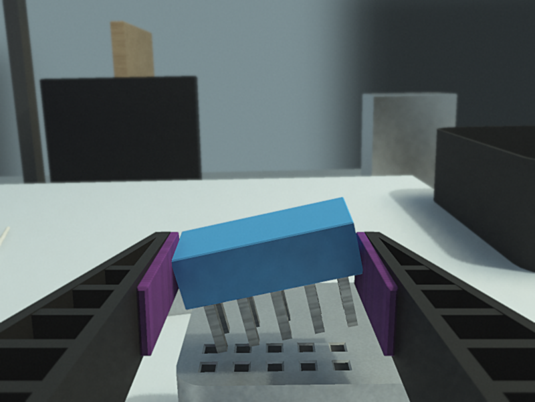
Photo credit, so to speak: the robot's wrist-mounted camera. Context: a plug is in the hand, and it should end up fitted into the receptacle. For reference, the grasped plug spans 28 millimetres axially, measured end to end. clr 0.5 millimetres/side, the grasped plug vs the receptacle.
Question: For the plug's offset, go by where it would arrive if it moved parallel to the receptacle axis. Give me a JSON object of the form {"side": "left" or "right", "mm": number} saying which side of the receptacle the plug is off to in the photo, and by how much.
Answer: {"side": "right", "mm": 3}
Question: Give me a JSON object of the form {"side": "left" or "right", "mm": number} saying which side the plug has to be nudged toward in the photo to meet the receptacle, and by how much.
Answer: {"side": "left", "mm": 3}
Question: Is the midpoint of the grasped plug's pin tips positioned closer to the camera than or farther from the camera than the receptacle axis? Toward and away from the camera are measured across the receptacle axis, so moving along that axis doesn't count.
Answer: farther
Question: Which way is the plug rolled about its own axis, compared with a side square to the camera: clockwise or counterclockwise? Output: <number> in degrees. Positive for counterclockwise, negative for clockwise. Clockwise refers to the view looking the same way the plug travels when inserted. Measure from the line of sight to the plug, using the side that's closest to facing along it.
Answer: -5.7
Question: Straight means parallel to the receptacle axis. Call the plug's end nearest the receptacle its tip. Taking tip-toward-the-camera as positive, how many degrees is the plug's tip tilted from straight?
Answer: -2.8 degrees
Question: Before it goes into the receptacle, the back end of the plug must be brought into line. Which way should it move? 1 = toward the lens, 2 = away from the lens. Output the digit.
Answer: 2
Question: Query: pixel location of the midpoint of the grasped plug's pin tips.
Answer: (286, 327)
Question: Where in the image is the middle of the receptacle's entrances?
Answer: (274, 356)
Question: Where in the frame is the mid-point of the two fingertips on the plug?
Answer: (267, 258)
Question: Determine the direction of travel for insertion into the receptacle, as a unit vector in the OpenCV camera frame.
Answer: [0.02, 0.96, 0.29]
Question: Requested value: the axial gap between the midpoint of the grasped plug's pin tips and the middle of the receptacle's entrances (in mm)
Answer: 6
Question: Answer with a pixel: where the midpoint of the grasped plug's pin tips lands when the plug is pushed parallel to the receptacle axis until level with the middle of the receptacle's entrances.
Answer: (286, 349)
